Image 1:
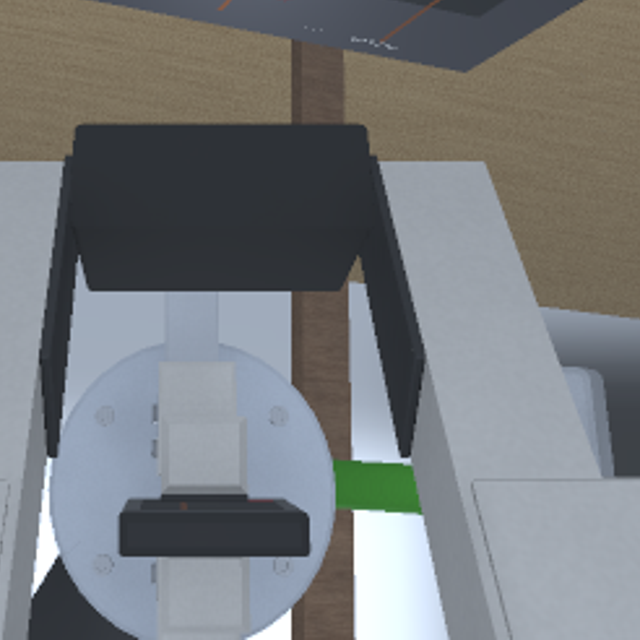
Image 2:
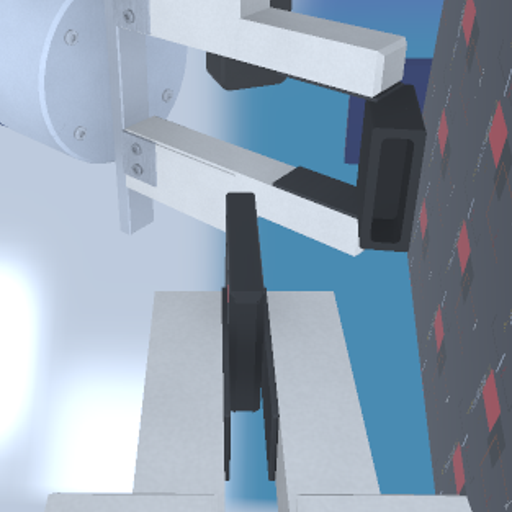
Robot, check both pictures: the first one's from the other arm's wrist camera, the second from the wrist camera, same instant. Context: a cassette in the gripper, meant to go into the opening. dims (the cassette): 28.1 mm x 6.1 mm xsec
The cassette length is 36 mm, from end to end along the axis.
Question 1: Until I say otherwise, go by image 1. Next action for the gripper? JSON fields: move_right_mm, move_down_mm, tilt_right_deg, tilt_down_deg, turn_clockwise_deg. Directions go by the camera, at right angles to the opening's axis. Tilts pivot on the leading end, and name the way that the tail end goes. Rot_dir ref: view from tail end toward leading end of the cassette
{"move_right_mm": -0.4, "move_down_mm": -34.7, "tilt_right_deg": 0, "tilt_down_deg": 8, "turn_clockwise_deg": 0}

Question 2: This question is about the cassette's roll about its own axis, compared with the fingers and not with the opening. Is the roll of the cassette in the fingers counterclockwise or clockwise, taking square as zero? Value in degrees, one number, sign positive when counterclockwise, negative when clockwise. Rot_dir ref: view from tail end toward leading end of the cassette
0
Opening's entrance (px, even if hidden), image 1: (213, 246)
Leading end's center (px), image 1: (214, 535)
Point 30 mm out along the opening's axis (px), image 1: (207, 298)
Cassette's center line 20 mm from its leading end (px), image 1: (209, 524)
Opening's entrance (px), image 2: (391, 192)
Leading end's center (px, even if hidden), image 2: (239, 244)
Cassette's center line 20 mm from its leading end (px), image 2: (242, 302)
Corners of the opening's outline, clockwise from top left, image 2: (382, 137), (415, 139), (399, 243), (369, 241)
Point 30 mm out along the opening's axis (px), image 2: (401, 263)
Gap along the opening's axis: 28.4 mm
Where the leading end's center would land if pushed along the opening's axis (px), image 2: (251, 181)
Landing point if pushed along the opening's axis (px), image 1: (221, 520)
